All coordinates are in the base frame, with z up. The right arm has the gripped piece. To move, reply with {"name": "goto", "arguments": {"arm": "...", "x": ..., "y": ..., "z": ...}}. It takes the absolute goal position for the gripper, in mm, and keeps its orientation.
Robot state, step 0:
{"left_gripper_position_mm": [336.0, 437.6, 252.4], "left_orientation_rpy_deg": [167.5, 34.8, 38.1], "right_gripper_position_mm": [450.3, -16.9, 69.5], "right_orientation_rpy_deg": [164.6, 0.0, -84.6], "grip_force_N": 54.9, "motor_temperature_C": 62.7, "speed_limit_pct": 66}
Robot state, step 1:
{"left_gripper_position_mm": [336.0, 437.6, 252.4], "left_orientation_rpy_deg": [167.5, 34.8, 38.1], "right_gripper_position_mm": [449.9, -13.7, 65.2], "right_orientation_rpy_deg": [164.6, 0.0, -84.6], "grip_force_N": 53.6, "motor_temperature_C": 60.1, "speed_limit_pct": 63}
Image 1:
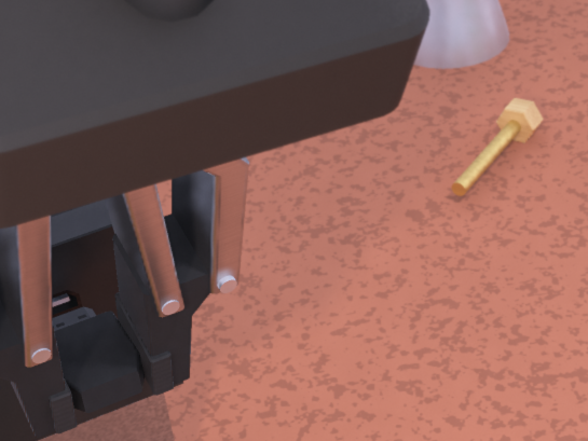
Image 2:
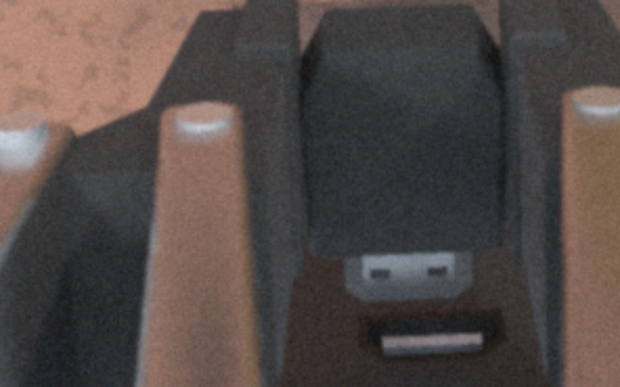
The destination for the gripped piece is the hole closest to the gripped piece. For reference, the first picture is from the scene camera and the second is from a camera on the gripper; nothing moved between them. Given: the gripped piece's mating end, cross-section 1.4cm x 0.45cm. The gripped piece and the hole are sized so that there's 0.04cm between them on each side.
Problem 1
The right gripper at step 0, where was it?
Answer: [450.3, -16.9, 69.5]
